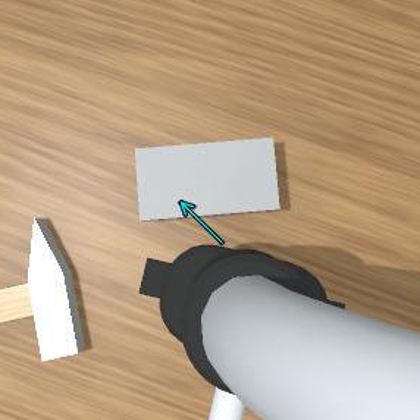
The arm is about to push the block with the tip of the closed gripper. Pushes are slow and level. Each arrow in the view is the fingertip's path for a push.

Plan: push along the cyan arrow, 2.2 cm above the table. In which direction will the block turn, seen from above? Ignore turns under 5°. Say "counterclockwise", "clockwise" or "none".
clockwise
